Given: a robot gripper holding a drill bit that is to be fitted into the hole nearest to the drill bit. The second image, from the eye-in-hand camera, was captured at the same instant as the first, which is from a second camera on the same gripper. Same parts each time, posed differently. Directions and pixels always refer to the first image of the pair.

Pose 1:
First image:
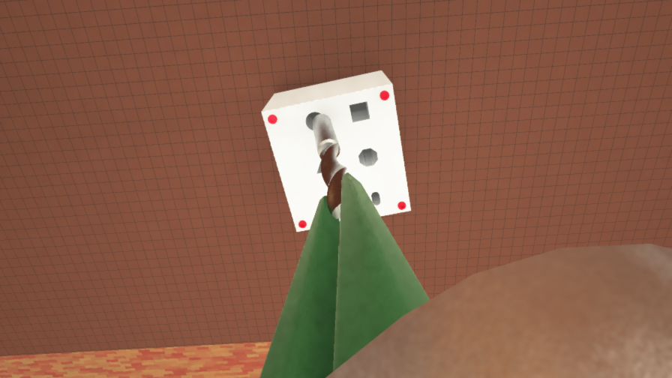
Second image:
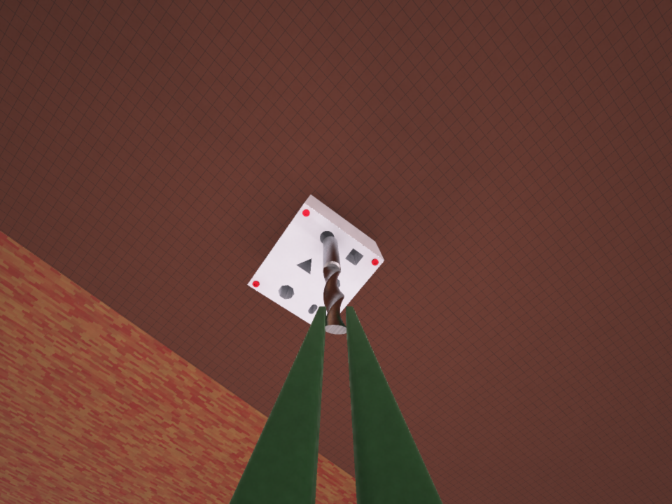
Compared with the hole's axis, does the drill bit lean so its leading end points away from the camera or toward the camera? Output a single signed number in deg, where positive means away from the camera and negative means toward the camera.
-1

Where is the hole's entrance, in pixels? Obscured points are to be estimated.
(315, 121)

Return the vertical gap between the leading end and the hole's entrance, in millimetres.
2.5 mm

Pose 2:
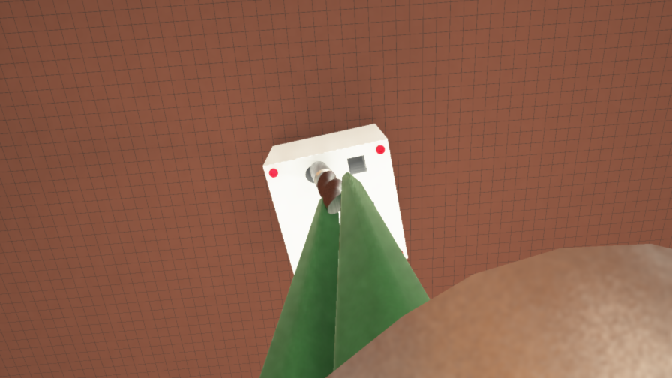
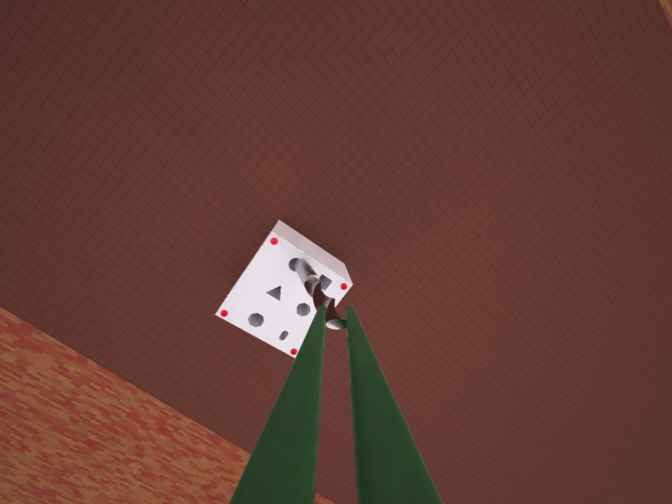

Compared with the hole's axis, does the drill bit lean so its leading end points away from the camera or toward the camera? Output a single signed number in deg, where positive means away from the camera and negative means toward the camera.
10

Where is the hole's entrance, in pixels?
(314, 174)

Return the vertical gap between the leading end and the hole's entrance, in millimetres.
2.1 mm

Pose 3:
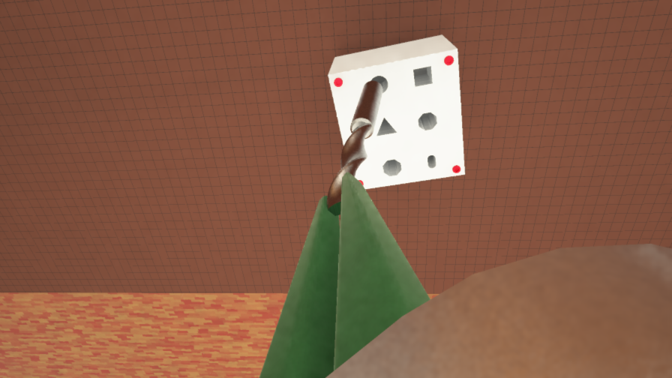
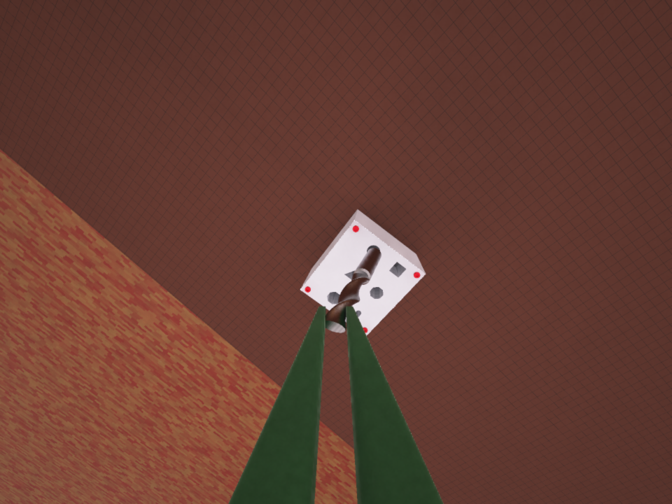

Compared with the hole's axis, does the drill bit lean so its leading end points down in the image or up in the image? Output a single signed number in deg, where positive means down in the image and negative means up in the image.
-8

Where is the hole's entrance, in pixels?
(378, 85)

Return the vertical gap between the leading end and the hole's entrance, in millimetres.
25.0 mm

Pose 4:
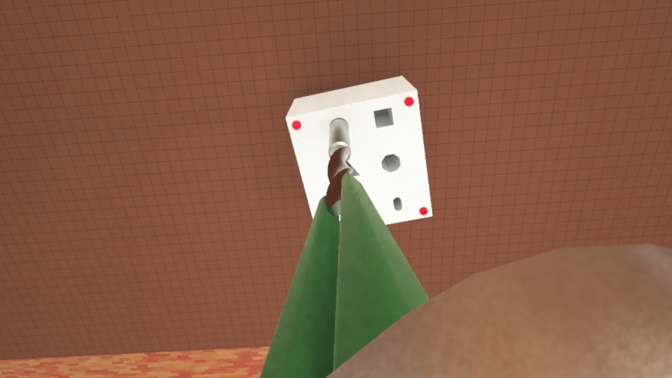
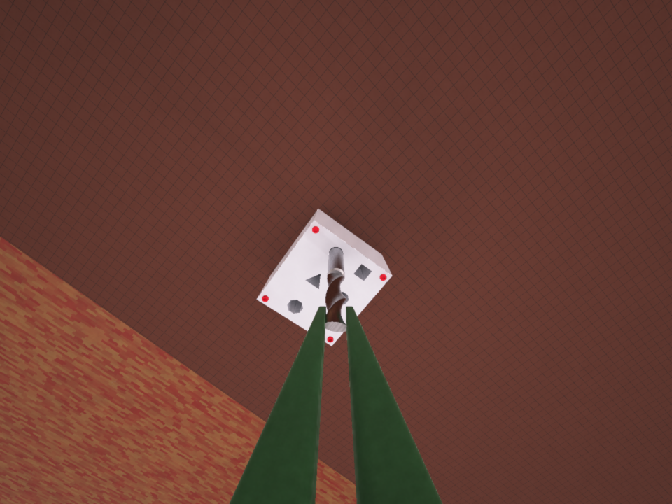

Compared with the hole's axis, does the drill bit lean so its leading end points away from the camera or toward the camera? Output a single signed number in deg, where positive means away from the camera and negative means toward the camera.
0

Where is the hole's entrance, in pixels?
(339, 127)

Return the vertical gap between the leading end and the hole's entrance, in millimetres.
0.9 mm

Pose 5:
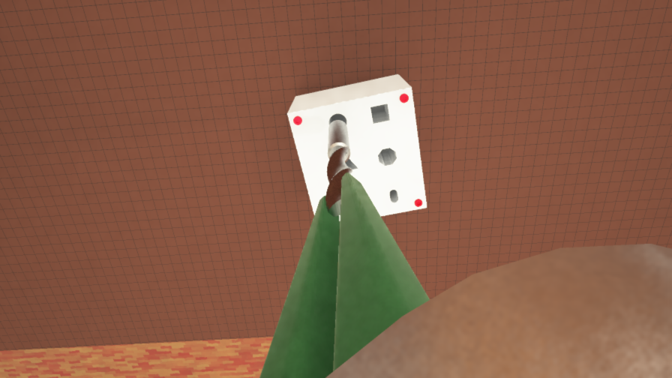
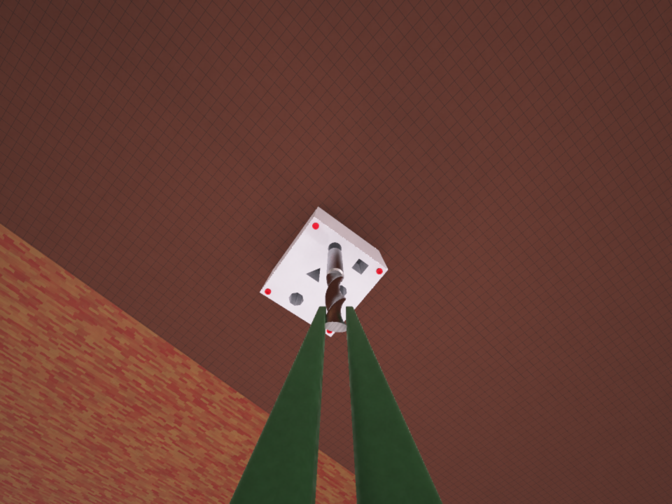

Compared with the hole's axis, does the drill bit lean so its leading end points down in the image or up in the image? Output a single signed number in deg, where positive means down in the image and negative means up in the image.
0

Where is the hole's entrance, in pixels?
(337, 122)

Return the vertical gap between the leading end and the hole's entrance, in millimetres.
14.6 mm

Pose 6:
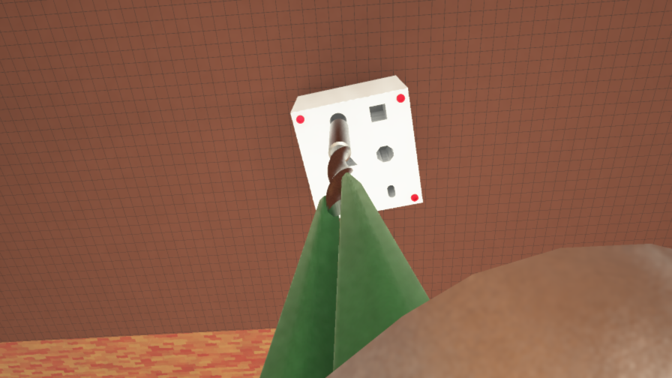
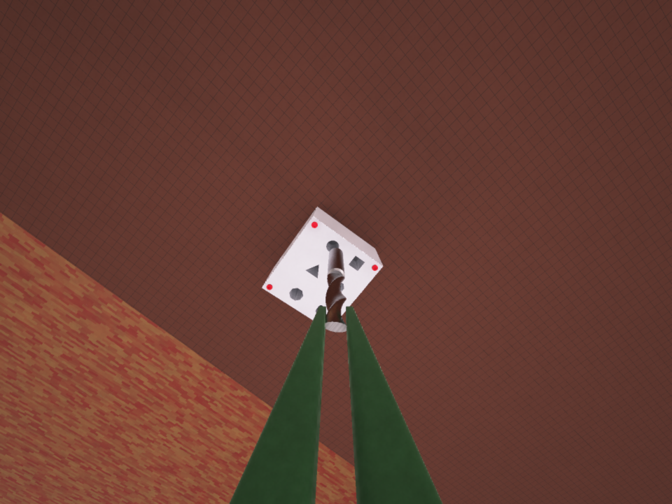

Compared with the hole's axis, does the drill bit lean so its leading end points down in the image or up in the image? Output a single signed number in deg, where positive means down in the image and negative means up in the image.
0

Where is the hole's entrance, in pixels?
(338, 121)

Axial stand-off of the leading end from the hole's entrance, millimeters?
Can't tell exactly at this size: roughly 15 to 42 mm. A closer look would settle it.
